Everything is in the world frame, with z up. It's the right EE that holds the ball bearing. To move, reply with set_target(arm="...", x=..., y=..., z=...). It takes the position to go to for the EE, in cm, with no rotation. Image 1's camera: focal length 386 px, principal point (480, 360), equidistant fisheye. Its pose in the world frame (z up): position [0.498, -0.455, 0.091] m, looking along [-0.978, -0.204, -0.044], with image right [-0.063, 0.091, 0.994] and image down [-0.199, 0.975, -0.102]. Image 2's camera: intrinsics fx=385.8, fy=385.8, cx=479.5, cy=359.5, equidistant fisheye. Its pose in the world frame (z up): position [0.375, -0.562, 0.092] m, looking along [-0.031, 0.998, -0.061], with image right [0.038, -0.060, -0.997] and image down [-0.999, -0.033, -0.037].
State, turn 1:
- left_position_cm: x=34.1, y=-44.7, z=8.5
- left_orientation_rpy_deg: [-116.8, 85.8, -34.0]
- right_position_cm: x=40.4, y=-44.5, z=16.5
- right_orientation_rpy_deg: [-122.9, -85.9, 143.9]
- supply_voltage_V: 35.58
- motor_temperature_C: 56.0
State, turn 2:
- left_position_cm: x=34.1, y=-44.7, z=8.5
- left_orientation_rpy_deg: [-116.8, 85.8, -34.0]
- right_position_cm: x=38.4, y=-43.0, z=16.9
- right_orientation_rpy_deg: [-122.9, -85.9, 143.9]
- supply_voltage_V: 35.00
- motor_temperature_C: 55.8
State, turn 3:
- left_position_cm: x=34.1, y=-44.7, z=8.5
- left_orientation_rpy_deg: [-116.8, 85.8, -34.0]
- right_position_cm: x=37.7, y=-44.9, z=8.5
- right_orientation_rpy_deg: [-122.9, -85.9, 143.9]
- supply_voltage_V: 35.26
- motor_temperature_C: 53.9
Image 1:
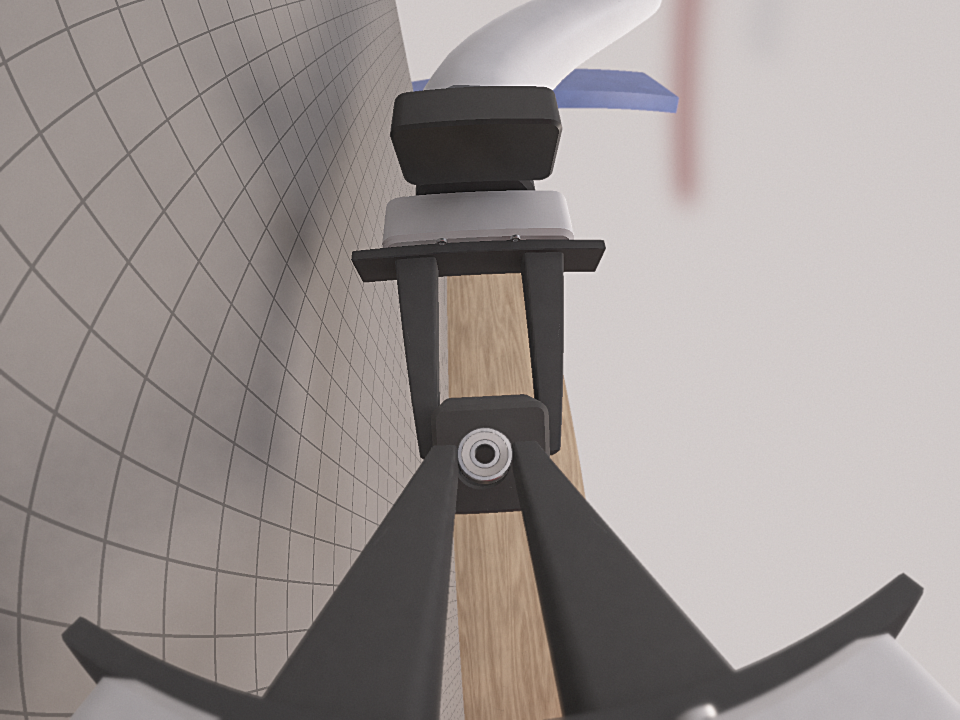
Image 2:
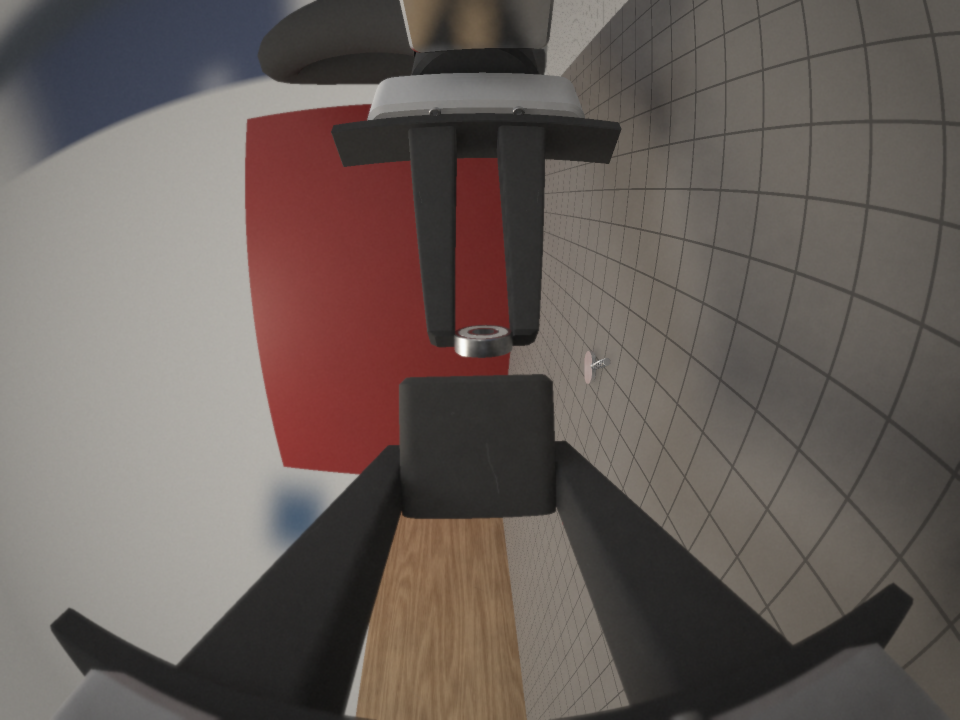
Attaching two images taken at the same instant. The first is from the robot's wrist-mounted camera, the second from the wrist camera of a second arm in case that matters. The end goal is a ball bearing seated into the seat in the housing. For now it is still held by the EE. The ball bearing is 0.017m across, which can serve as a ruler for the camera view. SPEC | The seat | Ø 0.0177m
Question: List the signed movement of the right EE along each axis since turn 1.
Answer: x=-2.7, y=-0.4, z=-8.0

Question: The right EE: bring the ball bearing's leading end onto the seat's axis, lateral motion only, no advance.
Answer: set_target(arm="right", x=37.6, y=-44.5, z=8.4)

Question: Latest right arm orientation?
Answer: [-122.9, -85.9, 143.9]

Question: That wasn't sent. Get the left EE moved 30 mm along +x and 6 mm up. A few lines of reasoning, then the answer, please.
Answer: Now at x=34.1, y=-44.7, z=8.5
Move by x=3.0, y=0.0, z=0.6
x: 34.1 + 3.0 = 37.1
y: -44.7 + 0.0 = -44.7
z: 8.5 + 0.6 = 9.1
Final answer: set_target(arm="left", x=37.1, y=-44.7, z=9.1)
